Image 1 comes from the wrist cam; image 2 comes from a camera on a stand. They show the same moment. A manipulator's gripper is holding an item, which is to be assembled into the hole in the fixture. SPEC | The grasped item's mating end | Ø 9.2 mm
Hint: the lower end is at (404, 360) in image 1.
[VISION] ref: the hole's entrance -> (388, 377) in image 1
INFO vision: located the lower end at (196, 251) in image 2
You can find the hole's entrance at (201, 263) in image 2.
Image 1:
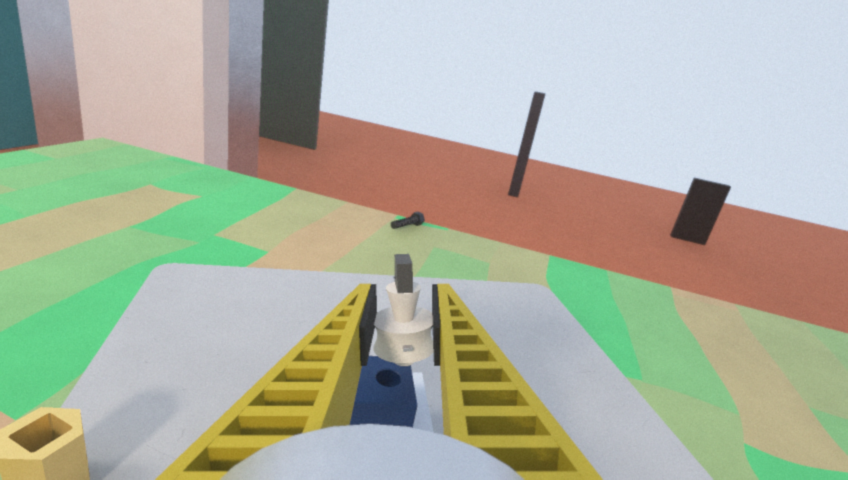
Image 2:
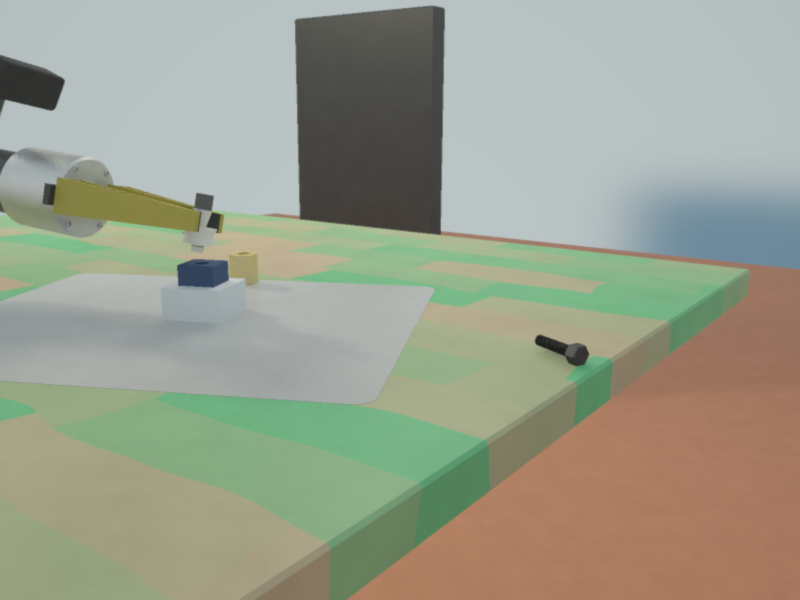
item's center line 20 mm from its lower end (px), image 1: (403, 315)
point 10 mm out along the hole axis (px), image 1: (391, 358)
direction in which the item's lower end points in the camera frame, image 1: [0.00, 0.96, 0.28]
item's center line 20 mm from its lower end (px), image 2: (200, 225)
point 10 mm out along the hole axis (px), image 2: (200, 250)
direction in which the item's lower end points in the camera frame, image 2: [-0.17, 0.98, 0.12]
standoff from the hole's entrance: 9.7 mm
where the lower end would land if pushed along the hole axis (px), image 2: (197, 264)
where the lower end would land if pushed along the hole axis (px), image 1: (400, 379)
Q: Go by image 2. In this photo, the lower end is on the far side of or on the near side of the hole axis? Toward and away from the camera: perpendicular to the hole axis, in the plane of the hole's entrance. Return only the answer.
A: near side
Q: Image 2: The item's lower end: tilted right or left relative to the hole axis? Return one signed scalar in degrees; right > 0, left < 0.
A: -11
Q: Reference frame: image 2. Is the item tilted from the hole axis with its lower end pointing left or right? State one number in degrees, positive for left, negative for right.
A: 11
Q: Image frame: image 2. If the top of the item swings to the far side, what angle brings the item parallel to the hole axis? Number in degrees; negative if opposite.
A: -4
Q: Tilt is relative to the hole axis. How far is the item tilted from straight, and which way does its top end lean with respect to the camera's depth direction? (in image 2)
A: 4 degrees, top end away from the camera
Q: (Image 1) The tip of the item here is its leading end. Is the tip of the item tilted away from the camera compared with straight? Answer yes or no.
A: no
